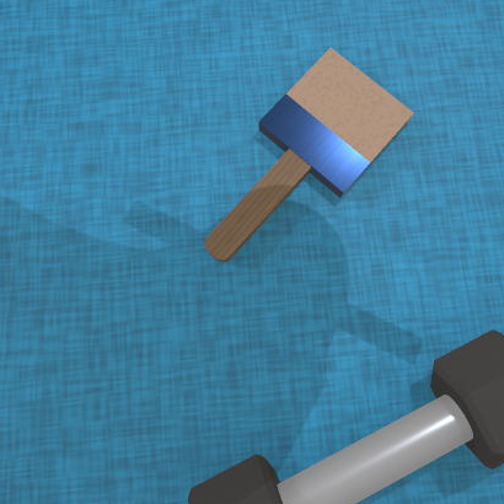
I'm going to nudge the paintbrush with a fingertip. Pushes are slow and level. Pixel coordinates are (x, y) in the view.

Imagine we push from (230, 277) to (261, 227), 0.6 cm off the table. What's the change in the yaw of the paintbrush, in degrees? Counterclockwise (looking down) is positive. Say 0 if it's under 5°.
0
